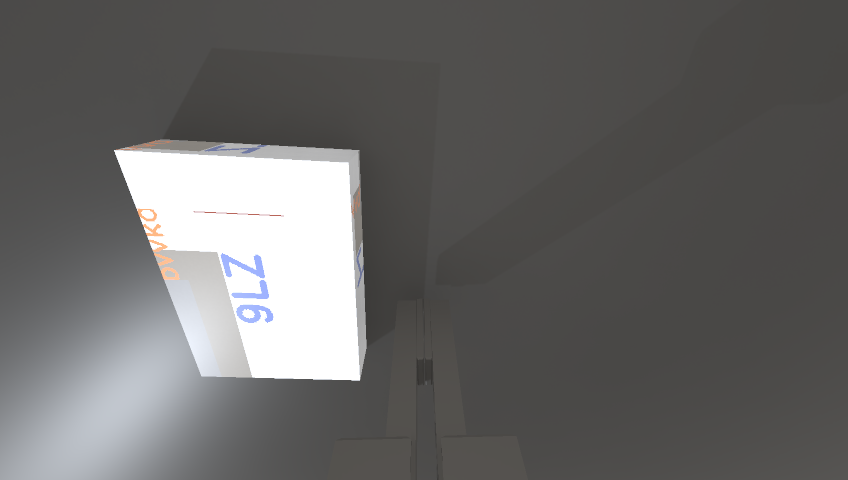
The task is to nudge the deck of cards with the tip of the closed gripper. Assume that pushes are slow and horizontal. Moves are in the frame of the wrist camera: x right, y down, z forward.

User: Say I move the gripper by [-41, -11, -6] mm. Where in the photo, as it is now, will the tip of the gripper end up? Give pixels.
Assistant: [308, 283]

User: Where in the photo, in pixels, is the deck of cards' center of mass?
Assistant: [272, 274]

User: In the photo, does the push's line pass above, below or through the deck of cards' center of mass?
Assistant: Through it

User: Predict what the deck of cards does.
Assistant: It slides along with almost no turn.
